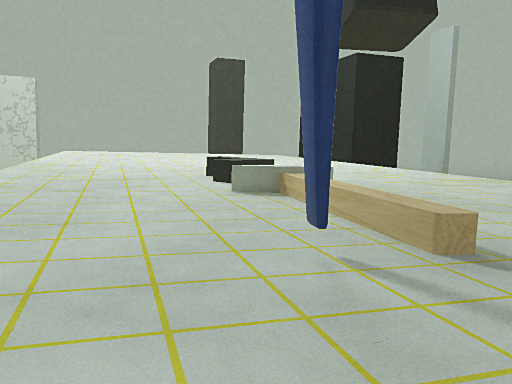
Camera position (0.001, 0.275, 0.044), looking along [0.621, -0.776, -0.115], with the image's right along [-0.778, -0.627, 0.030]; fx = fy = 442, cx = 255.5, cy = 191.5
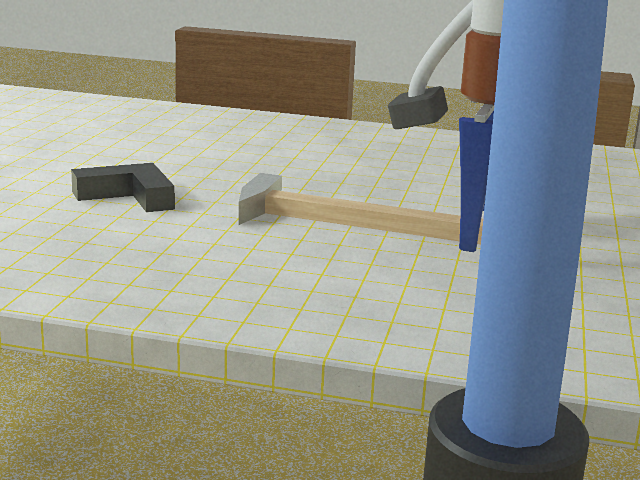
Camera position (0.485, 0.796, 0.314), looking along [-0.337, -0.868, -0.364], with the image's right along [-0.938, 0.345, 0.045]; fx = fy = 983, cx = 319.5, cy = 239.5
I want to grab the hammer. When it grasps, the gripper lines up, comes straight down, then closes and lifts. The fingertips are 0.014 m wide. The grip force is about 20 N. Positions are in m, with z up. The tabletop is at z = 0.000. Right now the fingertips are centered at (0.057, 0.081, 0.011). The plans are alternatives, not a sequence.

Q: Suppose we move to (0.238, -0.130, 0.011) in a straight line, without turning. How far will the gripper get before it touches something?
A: About 0.195 m

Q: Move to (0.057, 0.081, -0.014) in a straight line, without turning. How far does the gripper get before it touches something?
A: About 0.011 m

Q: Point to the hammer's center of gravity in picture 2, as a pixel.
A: (273, 198)

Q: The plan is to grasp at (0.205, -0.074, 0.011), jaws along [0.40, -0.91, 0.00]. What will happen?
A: A finger hits the hammer on the way in.

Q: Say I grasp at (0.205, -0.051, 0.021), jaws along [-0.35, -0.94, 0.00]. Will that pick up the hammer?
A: No.

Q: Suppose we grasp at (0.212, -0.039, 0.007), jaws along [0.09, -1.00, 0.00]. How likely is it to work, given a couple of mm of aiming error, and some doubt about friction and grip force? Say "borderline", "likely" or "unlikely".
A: borderline

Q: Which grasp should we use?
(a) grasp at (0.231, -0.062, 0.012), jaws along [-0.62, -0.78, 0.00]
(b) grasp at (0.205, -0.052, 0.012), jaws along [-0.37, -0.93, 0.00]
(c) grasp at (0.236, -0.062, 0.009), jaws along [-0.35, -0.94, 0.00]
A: (b)

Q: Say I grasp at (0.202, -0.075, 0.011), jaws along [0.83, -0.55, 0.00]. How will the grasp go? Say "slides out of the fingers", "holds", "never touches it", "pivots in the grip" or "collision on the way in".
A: holds
